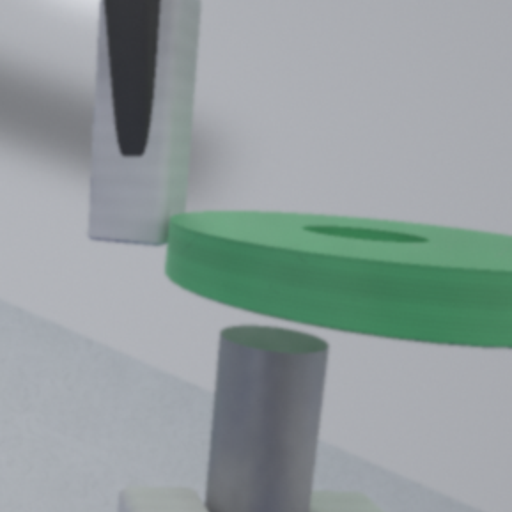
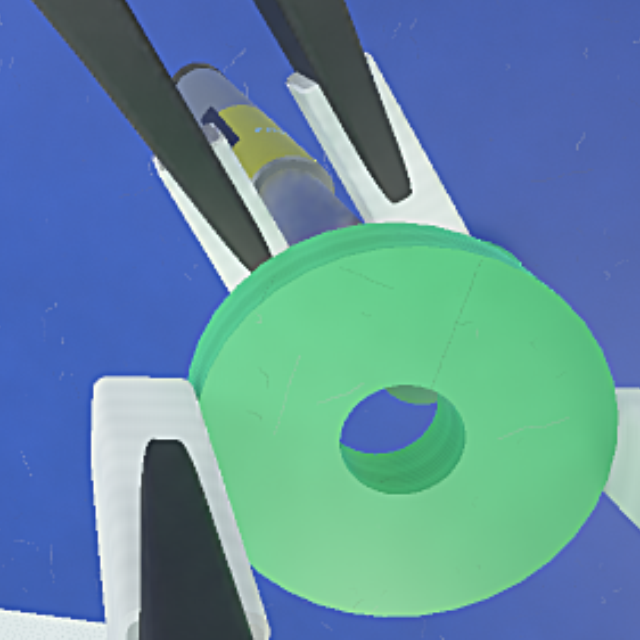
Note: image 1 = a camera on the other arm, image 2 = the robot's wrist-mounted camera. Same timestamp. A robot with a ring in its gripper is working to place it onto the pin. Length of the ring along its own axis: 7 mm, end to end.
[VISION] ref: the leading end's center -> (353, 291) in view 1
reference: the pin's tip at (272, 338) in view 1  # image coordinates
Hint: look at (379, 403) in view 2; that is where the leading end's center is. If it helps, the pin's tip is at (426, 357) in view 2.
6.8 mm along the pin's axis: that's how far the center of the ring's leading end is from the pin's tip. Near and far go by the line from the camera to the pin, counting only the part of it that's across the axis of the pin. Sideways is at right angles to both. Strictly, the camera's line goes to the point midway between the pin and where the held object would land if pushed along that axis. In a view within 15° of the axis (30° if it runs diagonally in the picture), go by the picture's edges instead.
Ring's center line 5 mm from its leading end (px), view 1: (360, 251)
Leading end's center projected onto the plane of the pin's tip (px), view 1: (346, 345)
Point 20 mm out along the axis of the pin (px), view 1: (289, 181)
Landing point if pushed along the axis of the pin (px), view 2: (358, 372)
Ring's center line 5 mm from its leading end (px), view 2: (394, 428)

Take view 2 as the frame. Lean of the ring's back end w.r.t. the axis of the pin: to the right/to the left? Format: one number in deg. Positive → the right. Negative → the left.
-2

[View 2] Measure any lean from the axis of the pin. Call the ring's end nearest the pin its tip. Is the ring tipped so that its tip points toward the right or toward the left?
Its tip points toward the right.
